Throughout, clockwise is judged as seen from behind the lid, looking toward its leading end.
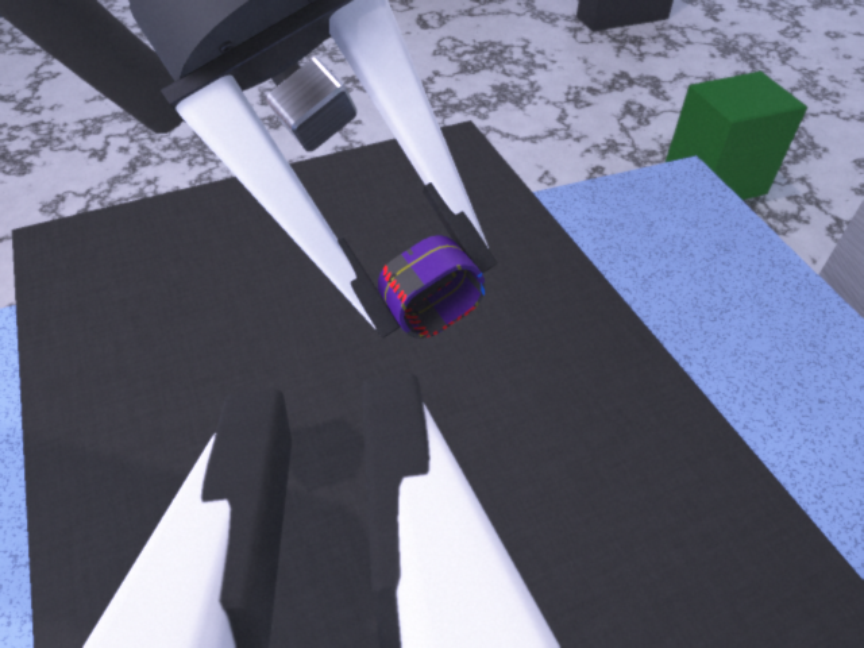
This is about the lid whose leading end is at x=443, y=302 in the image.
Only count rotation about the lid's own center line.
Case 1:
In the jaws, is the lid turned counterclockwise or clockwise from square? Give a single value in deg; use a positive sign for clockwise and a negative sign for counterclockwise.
2
